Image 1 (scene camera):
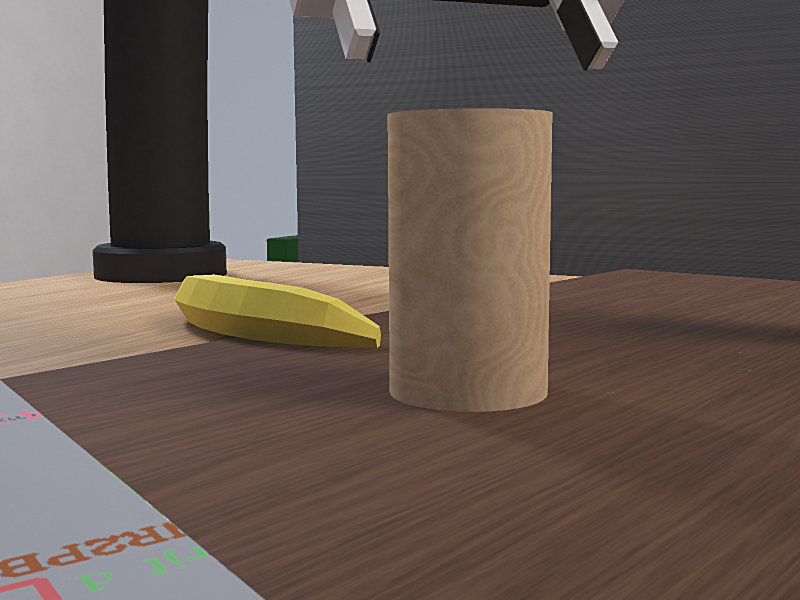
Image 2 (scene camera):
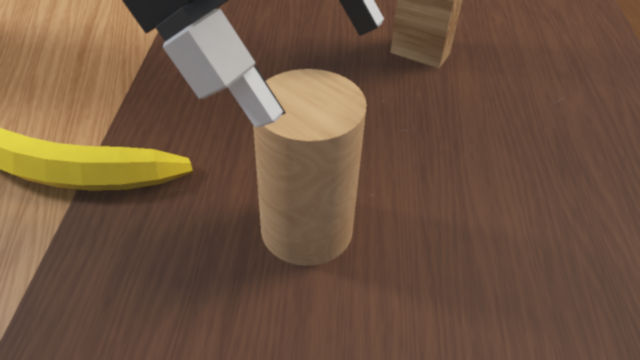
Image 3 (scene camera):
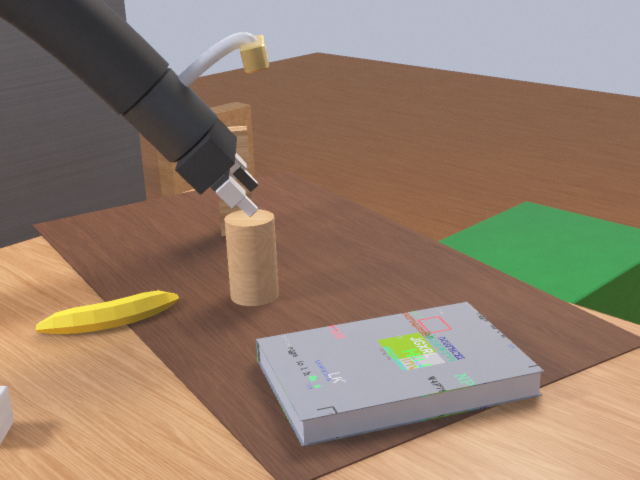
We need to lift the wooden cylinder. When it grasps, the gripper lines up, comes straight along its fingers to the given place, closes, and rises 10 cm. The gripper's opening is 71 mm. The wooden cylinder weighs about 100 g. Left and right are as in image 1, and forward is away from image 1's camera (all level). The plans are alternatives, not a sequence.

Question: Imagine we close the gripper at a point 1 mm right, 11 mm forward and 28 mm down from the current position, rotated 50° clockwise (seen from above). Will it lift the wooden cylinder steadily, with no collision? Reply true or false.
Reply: true

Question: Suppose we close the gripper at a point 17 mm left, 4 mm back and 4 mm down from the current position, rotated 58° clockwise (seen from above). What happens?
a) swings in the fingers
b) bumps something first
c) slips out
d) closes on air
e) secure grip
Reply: d

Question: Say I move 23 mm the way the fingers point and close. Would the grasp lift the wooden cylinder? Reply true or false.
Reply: false

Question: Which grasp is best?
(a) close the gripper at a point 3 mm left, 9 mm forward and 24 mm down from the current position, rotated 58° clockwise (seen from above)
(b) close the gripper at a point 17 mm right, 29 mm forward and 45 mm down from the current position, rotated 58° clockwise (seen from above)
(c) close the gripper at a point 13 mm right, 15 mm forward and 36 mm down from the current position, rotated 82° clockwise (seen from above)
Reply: (a)

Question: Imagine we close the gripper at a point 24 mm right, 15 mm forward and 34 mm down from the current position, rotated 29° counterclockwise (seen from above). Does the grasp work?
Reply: No

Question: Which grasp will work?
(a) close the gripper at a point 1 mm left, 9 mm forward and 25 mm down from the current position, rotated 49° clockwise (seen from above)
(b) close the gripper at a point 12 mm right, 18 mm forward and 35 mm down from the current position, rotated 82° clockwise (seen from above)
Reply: (a)

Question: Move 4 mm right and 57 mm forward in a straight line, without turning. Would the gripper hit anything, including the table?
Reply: No

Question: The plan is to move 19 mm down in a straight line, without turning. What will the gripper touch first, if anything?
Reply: Nothing

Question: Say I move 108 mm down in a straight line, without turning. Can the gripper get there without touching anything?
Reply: No
